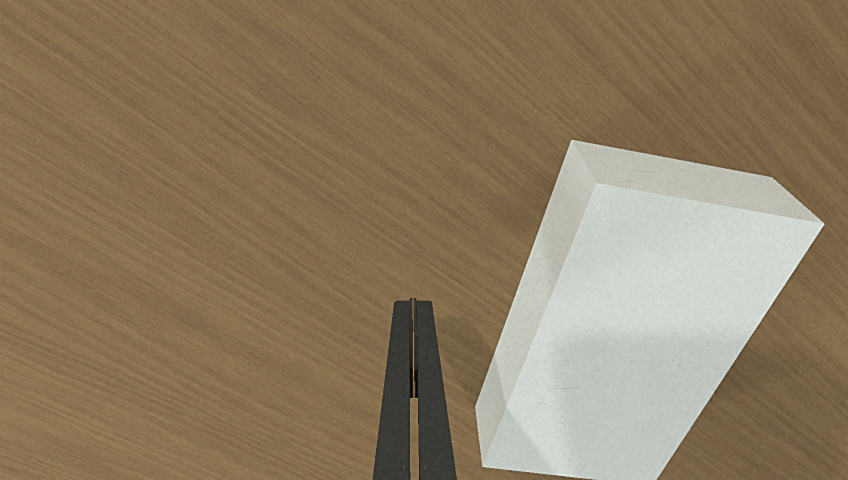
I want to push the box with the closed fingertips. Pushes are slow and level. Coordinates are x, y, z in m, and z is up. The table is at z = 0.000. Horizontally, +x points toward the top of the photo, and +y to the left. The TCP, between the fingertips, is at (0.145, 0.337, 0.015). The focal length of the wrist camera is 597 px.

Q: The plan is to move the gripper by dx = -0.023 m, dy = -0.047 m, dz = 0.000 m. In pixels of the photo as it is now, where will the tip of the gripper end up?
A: (601, 382)

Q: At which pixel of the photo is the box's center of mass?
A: (616, 332)

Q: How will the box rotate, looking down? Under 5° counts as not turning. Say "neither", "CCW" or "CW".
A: CCW

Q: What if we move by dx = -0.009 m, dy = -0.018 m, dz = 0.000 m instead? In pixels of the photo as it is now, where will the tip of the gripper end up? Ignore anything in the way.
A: (491, 339)

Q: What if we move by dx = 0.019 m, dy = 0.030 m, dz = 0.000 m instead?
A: (268, 244)

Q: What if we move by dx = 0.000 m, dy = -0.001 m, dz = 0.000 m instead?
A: (416, 312)

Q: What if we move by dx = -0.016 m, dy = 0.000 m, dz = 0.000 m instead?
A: (413, 363)

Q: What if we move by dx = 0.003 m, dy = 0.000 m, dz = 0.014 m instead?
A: (413, 344)
